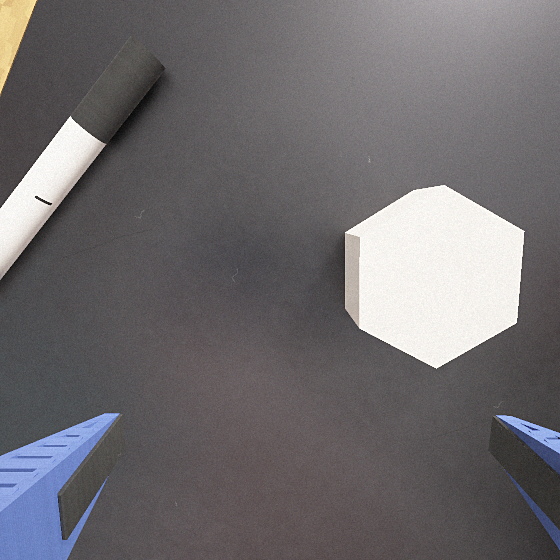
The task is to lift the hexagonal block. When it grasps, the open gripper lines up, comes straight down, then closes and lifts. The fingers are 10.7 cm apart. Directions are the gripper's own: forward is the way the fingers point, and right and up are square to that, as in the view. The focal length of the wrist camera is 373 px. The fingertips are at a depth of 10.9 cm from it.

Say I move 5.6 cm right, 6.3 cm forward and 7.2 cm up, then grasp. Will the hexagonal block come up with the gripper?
No.

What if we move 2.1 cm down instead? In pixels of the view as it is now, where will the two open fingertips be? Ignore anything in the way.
(128, 495) and (482, 496)

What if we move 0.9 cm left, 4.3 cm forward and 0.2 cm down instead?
(145, 373) and (408, 375)
